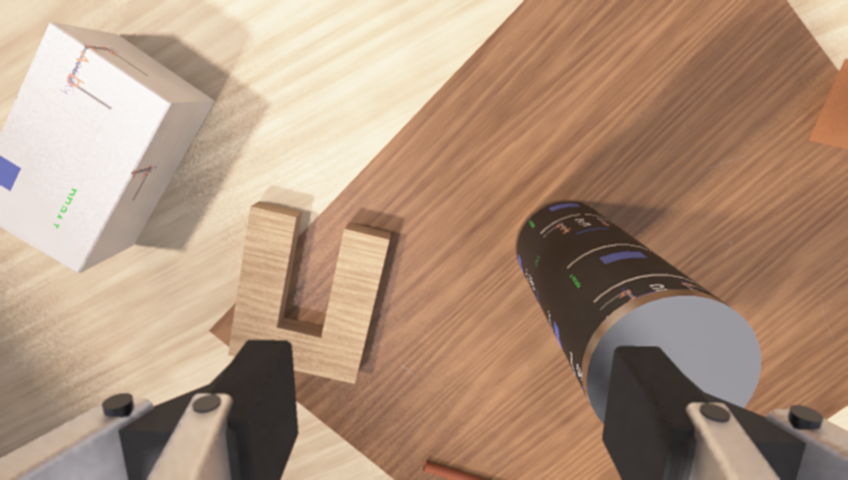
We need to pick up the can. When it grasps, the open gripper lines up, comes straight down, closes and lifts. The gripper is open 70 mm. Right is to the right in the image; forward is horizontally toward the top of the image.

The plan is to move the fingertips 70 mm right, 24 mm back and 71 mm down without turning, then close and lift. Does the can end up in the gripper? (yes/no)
yes

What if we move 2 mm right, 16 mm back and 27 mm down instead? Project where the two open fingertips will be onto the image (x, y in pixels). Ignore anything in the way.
(332, 383) and (575, 387)

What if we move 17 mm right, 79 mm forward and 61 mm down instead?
(387, 39) and (623, 42)

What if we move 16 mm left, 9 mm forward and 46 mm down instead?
(282, 277) and (508, 281)

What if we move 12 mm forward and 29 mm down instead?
(320, 289) and (575, 293)

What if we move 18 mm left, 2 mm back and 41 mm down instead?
(273, 317) and (501, 320)

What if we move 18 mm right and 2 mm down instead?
(378, 384) and (684, 389)

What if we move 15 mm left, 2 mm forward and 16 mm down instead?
(253, 347) and (528, 351)
